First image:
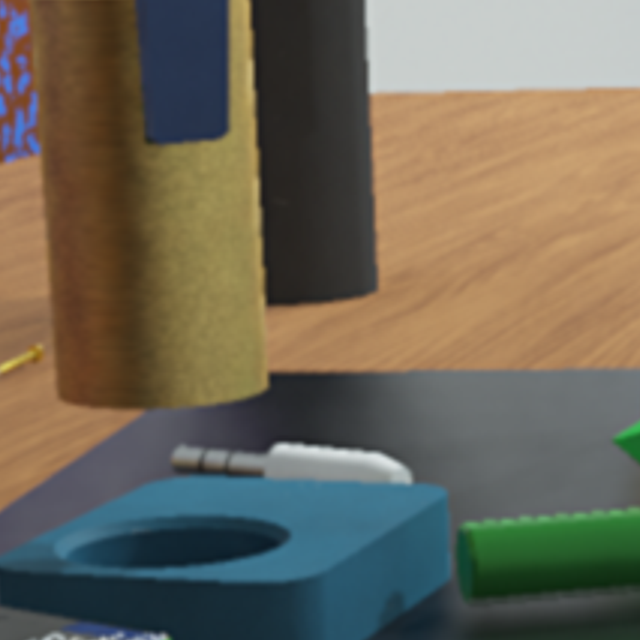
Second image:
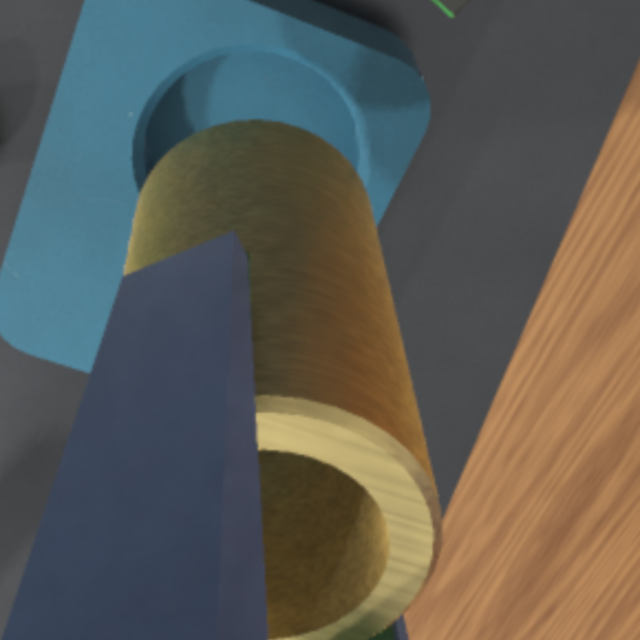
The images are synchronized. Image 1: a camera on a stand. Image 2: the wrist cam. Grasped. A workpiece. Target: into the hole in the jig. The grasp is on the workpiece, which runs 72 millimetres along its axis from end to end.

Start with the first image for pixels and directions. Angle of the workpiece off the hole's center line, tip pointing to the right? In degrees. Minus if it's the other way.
0
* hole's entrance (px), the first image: (172, 541)
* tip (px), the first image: (162, 390)
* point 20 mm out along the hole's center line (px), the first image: (165, 434)
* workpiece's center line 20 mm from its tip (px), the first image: (155, 280)
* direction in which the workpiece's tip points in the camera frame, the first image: [0.05, 0.96, 0.27]
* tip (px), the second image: (253, 232)
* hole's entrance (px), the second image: (251, 161)
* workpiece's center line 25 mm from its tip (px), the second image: (255, 313)
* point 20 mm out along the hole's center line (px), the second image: (252, 210)
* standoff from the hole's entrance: 28 mm
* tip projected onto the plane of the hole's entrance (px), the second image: (252, 161)
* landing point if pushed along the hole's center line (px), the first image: (171, 541)
